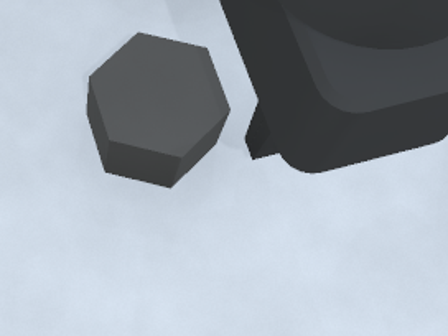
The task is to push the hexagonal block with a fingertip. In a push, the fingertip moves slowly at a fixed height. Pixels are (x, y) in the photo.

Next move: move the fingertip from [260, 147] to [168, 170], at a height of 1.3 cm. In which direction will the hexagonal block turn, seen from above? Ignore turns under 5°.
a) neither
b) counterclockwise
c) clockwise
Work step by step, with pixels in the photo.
In the photo, it goes mostly left.
The center of mass is at [154, 111]. Projected to the push's height, it's at [153, 116].
The push's line passes below the center of mass.
Pushing left, below the center of mass, turns it clockwise.
Answer: c
